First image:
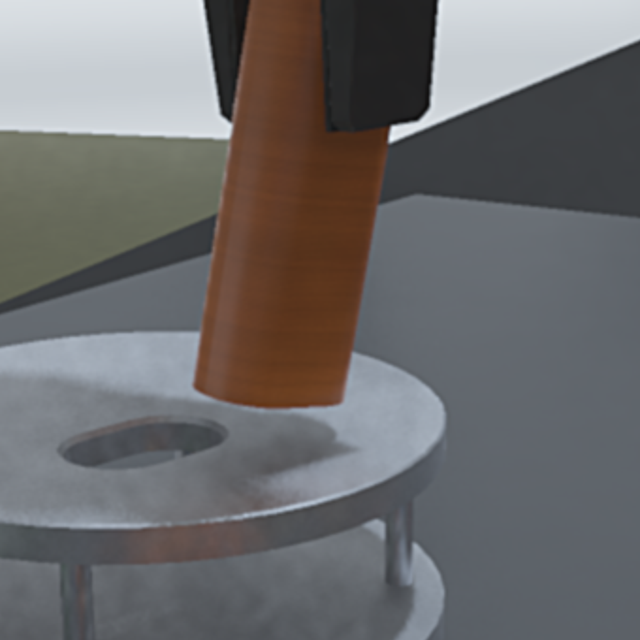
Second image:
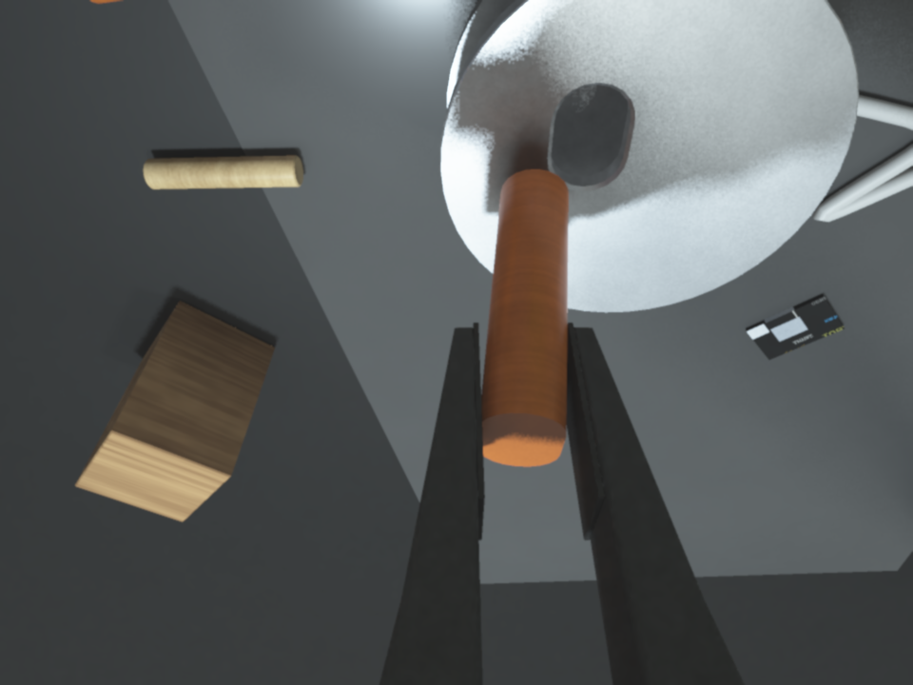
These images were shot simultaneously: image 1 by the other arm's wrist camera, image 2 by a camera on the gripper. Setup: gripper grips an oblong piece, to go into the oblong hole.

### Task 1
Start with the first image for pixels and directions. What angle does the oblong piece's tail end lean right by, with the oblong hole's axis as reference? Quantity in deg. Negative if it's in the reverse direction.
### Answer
10
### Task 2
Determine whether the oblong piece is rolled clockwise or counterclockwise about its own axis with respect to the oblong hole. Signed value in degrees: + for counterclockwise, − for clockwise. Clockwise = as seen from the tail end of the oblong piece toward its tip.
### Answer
-1
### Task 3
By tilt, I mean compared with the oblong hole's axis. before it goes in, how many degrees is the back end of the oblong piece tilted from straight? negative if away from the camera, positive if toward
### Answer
-4°
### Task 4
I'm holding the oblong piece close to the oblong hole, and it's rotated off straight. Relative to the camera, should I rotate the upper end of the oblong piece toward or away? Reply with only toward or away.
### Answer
toward
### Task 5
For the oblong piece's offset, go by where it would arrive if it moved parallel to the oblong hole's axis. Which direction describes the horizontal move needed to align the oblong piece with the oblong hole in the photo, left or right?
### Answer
Left
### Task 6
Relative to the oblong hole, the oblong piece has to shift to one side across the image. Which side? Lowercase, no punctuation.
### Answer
left
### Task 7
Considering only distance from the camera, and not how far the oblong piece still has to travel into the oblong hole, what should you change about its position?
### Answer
Move it farther from the camera
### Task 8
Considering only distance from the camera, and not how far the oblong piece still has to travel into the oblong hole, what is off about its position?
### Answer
It is too close to the camera
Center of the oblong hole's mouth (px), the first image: [143, 441]
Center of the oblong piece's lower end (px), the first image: [268, 392]
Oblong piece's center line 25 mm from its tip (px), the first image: [292, 244]
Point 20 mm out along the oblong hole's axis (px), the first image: [139, 326]
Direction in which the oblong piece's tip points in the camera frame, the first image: [-0.13, 0.97, 0.21]
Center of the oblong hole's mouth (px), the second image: [590, 140]
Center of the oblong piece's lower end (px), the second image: [532, 208]
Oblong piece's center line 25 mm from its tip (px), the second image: [529, 279]
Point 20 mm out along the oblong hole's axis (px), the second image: [598, 182]
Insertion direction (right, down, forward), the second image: [0.05, -0.73, 0.68]
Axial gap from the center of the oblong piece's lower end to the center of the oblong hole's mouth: 8 mm
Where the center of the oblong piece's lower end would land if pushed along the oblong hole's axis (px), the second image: [531, 191]
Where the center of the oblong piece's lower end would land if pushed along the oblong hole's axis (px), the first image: [269, 440]
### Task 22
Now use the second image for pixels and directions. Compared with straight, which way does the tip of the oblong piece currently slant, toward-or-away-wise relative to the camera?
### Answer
Toward the camera
